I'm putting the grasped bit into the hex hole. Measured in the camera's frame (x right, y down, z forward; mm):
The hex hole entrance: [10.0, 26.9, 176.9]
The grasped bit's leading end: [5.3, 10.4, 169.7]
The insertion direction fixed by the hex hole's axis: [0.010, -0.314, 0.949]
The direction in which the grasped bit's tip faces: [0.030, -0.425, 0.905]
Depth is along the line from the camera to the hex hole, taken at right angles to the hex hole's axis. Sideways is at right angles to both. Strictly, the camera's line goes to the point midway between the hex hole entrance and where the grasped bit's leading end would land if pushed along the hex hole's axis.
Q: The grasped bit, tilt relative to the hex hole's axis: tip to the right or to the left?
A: Right

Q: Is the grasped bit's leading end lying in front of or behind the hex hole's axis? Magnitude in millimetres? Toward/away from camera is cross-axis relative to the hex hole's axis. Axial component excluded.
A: 18.3 mm in front

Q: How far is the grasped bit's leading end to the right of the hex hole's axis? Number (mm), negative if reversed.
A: -3.1

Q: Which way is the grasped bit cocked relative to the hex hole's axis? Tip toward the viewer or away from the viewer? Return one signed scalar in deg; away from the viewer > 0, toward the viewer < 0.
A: -7
